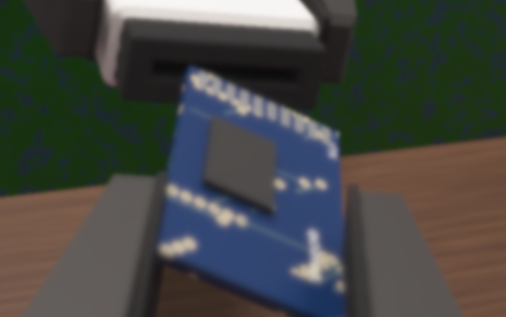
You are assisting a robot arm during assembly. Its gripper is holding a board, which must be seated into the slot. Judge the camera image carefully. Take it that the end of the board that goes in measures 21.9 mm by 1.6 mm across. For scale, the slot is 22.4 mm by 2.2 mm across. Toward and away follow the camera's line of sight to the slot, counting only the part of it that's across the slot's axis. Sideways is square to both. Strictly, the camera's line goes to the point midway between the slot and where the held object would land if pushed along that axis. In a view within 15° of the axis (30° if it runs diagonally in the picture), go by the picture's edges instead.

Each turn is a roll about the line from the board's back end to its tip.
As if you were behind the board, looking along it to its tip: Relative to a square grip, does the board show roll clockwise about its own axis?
Yes
